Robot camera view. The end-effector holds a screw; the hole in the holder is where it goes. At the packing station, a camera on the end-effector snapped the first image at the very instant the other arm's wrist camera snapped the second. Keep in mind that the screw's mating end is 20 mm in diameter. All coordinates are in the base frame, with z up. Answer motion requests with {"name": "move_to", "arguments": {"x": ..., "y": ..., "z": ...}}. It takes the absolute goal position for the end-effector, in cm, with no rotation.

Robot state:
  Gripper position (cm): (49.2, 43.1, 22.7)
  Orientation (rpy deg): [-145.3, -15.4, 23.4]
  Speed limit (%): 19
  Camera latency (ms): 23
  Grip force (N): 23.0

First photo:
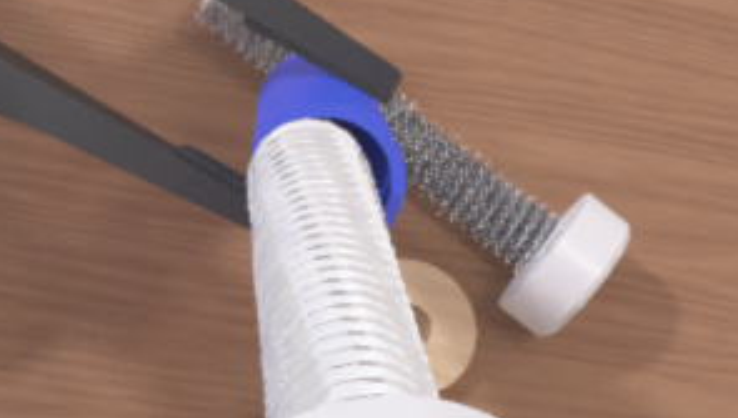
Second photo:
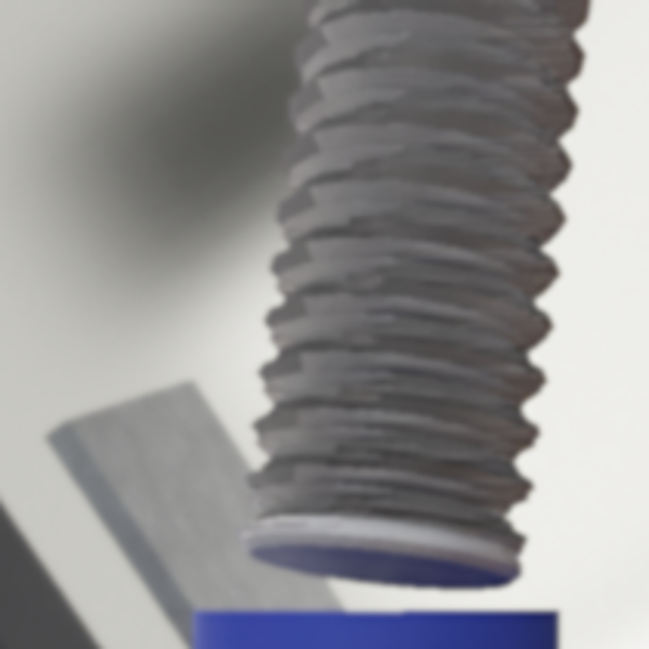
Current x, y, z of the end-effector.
(49.2, 43.1, 22.7)
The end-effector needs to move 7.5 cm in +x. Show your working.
Now at (49.2, 43.1, 22.7)
Move by (7.5, 0.0, 0.0)
x: 49.2 + 7.5 = 56.7
y: 43.1 + 0.0 = 43.1
z: 22.7 + 0.0 = 22.7
=> {"name": "move_to", "arguments": {"x": 56.7, "y": 43.1, "z": 22.7}}
